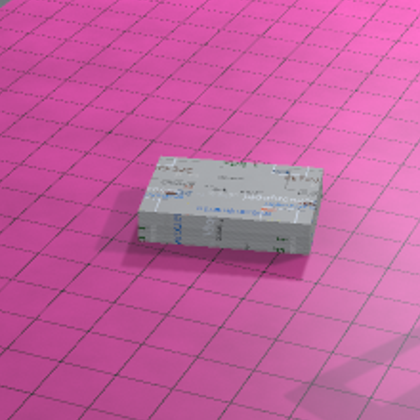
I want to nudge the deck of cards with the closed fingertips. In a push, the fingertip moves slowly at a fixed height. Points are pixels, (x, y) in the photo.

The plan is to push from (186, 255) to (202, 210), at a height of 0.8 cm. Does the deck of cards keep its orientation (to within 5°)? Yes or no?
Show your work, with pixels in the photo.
In the photo, it goes mostly up.
The center of mass is at (232, 203).
The push's line passes left of the center of mass.
Pushing up, left of the center of mass, turns it clockwise.
Answer: No
